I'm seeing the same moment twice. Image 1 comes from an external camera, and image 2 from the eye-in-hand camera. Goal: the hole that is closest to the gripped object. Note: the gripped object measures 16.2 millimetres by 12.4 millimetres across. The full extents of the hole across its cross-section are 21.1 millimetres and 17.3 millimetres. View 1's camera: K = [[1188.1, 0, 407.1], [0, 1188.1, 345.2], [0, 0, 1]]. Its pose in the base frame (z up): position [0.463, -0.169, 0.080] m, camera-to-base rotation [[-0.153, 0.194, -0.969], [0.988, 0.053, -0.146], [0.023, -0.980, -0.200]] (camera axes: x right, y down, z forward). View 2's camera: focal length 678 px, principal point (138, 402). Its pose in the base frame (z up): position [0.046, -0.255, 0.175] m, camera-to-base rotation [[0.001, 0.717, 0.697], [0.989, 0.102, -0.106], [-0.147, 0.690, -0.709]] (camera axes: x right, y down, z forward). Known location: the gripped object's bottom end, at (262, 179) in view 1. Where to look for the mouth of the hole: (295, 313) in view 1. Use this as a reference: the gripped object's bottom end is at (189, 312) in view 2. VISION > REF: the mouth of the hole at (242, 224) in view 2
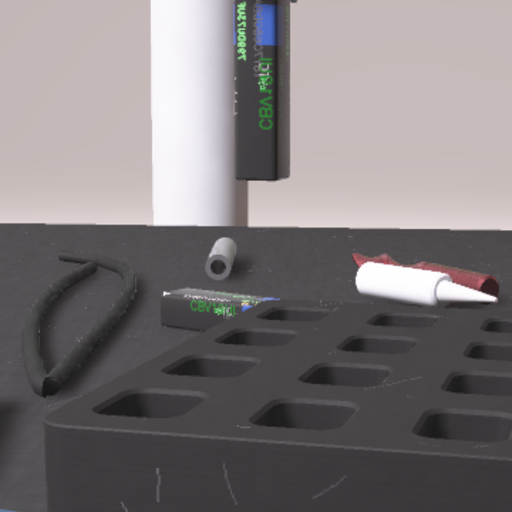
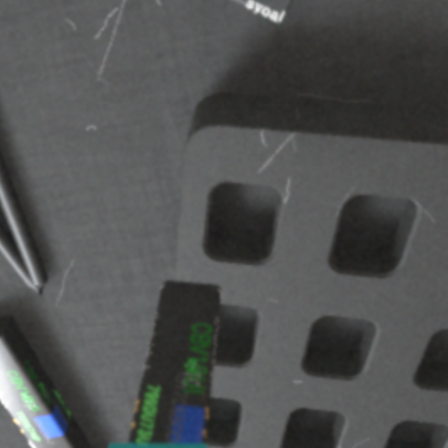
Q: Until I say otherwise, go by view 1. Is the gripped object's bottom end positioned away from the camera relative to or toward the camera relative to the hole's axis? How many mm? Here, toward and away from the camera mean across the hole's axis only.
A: Away, 2.4 mm

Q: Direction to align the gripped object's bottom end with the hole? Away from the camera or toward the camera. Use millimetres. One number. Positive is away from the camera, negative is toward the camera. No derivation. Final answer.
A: -2.4

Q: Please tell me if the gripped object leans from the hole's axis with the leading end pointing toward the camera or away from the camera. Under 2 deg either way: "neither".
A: neither
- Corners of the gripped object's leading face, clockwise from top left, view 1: (235, 179), (251, 176), (288, 178), (274, 181)
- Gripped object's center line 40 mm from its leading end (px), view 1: (262, 33)
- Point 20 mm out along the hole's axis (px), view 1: (295, 245)
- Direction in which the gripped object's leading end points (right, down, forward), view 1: [-0.02, 0.98, 0.20]
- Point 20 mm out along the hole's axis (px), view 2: (239, 268)
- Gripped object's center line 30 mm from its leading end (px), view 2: (174, 411)
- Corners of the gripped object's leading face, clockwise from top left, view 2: (164, 280), (219, 285), (213, 343), (162, 338)
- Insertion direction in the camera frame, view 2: [0.15, -0.69, 0.71]
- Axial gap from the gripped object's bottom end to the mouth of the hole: 38.5 mm
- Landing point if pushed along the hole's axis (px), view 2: (204, 222)
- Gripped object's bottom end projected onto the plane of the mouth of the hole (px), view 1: (263, 312)
